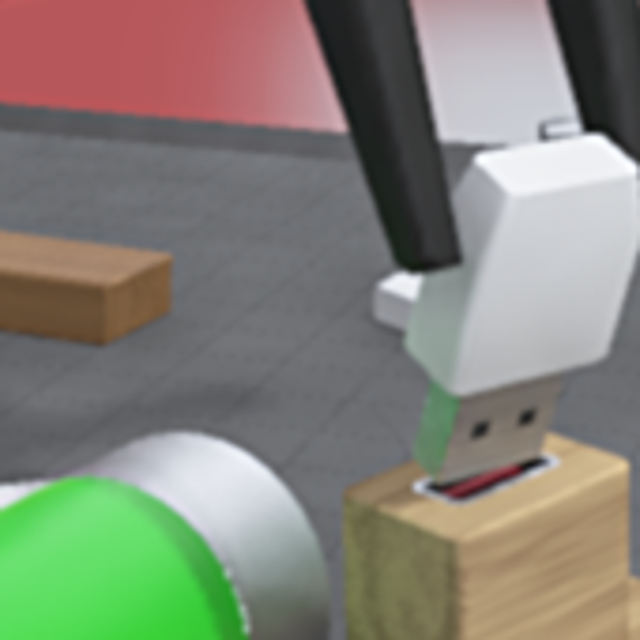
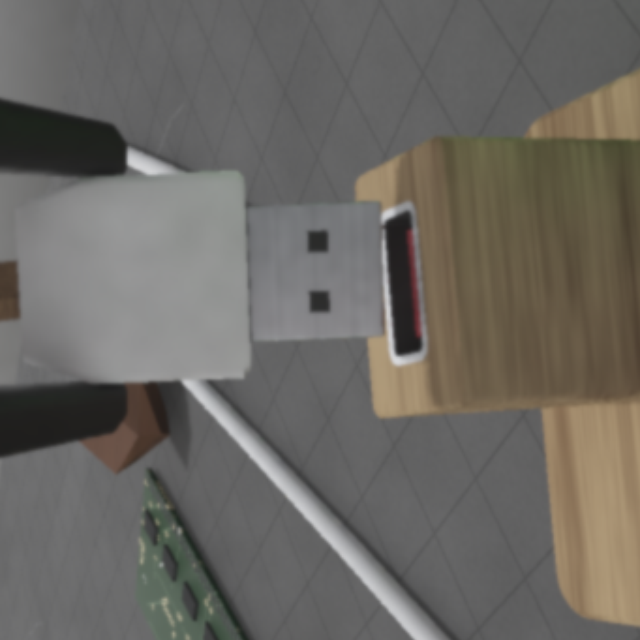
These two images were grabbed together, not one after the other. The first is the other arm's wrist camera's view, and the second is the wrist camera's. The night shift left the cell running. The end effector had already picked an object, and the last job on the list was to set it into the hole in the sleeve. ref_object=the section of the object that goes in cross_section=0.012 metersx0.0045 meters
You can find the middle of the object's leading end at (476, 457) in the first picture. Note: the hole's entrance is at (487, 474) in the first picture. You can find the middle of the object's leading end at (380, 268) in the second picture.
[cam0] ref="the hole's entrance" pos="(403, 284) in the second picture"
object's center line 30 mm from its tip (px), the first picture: (551, 184)
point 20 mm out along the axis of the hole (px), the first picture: (484, 267)
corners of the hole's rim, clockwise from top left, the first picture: (418, 487), (513, 447), (554, 461), (459, 503)
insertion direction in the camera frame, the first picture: [0.02, 0.98, 0.18]
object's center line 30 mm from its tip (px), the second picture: (47, 282)
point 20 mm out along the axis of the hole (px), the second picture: (194, 289)
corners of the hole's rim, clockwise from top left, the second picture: (383, 220), (411, 208), (424, 351), (394, 357)
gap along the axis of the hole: 2.1 mm
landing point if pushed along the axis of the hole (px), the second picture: (401, 268)
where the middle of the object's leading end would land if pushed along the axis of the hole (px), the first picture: (476, 479)

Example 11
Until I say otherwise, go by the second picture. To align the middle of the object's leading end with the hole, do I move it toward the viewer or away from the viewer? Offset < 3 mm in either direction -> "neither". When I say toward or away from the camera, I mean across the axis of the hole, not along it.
neither

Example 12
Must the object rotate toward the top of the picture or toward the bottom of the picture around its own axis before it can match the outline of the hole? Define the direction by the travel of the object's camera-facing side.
up

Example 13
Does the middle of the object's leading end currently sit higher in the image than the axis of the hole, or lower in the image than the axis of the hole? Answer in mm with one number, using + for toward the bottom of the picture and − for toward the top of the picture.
-1.4

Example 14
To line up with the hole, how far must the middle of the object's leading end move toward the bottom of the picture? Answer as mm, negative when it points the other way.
1.4

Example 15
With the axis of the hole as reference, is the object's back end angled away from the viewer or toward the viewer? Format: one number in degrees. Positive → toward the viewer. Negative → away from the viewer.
-21

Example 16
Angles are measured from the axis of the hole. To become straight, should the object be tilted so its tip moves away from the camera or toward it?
It should be tilted so its tip moves away from the camera.

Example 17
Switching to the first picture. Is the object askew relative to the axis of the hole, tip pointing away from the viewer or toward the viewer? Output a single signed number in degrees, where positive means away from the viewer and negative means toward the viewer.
16

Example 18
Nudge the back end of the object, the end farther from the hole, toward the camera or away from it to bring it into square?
Away from it
